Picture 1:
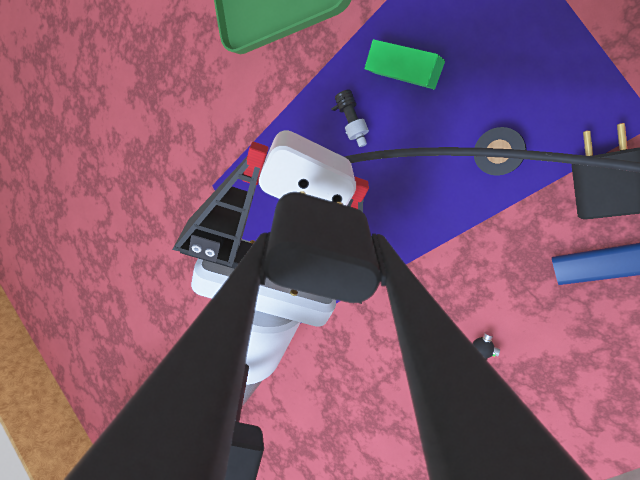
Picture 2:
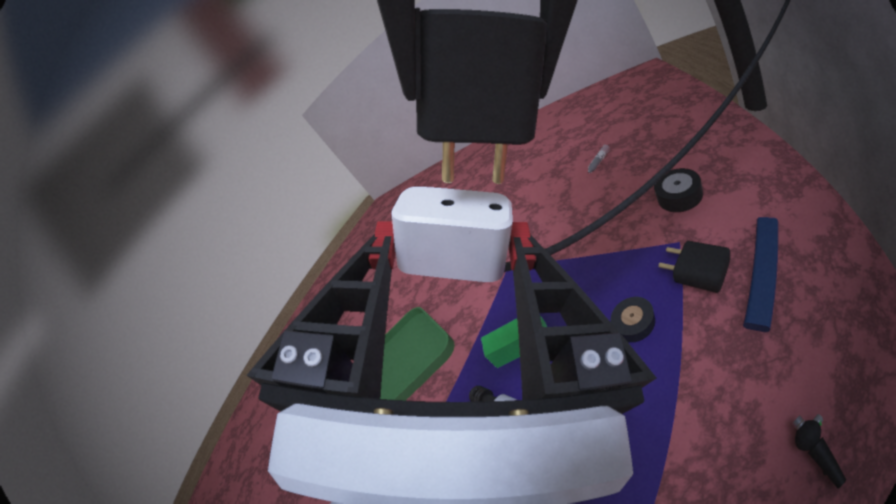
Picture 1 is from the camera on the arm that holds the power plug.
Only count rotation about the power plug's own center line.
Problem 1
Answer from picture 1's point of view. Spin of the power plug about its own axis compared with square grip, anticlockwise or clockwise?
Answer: clockwise
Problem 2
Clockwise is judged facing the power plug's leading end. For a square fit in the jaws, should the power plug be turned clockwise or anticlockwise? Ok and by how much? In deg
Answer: 17° clockwise
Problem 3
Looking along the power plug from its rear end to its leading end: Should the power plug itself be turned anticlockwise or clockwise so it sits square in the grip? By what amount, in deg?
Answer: 17° anticlockwise
